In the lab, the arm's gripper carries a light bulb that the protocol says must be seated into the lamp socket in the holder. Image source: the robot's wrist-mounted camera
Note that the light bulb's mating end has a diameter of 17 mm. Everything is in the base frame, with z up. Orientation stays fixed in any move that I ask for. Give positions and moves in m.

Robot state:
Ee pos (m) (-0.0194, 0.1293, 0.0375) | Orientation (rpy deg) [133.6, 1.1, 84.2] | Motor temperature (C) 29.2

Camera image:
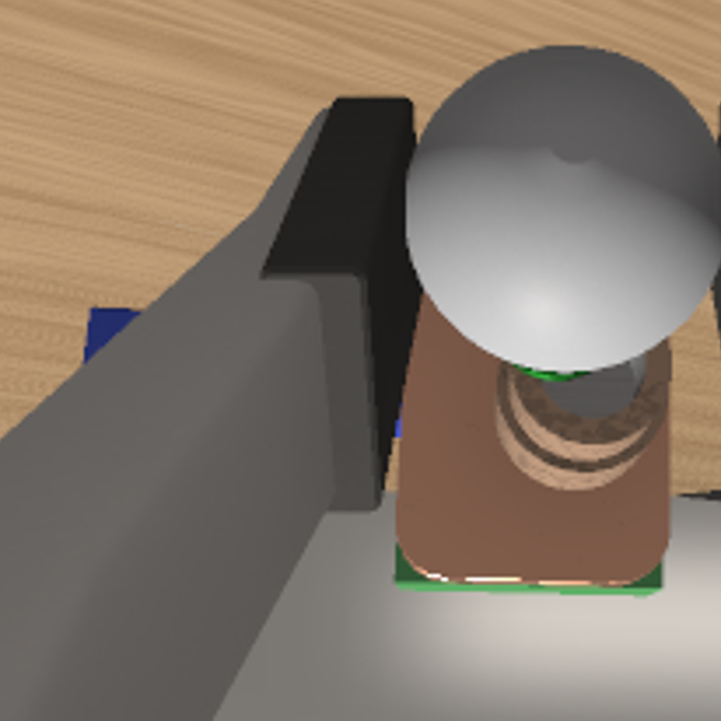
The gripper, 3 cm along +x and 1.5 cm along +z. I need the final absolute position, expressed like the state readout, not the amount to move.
(0.0106, 0.1293, 0.0525)
